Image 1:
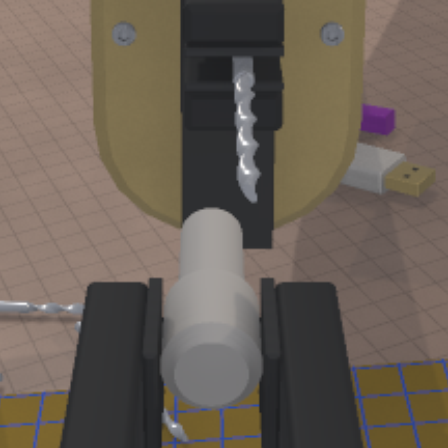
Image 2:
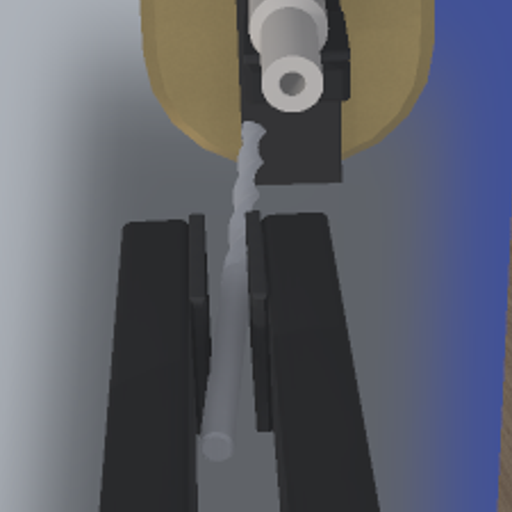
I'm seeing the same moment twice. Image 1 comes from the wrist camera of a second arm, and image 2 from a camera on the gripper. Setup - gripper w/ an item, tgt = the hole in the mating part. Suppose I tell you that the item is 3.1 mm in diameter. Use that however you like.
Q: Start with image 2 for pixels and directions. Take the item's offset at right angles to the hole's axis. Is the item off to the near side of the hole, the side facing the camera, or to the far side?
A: far

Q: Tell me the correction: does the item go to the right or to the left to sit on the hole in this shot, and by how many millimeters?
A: To the right, 5.0 millimeters

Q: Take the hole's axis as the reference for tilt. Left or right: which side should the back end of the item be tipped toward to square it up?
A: Right

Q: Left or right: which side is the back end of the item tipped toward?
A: Left

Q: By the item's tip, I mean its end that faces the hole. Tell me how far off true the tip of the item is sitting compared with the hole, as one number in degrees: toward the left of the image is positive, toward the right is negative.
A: -3°
